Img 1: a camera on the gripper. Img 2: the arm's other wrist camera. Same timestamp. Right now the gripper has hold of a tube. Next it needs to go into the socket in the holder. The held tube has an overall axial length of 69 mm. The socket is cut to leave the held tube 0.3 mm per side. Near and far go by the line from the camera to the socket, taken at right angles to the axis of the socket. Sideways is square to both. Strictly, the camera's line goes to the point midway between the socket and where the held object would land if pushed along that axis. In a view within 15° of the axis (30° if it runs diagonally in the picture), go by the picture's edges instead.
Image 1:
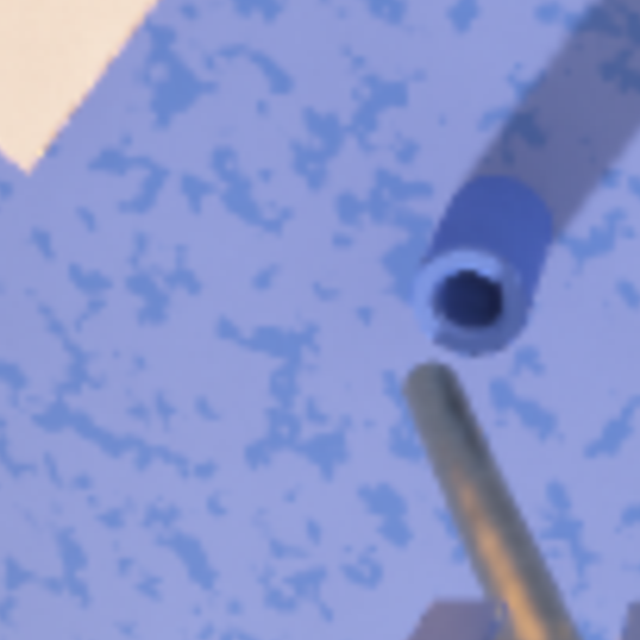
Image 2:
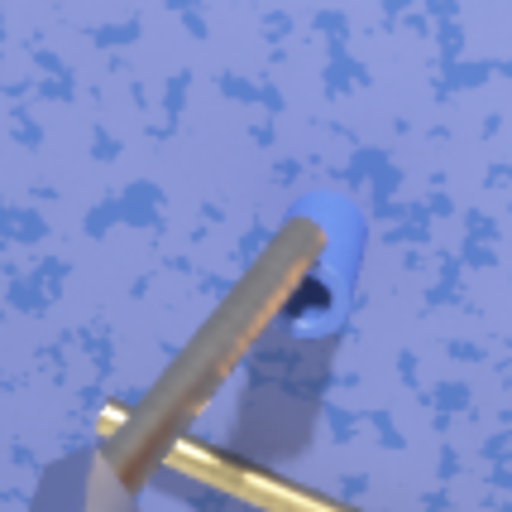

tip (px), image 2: [305, 235]
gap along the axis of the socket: 1.3 mm
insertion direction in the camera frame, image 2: [0.04, -0.35, 0.93]
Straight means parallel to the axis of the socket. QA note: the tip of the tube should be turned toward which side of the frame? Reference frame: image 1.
Right
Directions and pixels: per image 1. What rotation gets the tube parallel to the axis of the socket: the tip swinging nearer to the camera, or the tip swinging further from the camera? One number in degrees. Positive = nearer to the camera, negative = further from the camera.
9.9
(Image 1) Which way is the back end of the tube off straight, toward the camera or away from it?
Toward the camera, by 9.9°.
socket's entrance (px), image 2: [304, 300]
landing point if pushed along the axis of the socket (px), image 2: [307, 231]
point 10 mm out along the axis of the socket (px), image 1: [453, 346]
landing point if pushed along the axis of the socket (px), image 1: [433, 383]
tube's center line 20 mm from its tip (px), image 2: [232, 328]
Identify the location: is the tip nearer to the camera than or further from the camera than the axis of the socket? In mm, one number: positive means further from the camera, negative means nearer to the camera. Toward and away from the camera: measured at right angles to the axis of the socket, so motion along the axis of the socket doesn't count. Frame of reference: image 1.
10.6
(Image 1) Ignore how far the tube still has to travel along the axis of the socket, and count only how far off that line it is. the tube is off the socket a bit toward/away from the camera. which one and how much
away, 10.6 mm
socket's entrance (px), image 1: [469, 303]
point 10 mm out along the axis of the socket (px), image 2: [293, 339]
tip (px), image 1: [431, 389]
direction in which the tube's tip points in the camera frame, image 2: [0.36, -0.47, 0.81]
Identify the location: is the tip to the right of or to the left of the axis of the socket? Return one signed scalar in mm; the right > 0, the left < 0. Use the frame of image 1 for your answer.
-0.5
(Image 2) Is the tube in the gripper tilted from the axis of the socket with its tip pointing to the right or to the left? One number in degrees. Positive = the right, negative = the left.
15.0
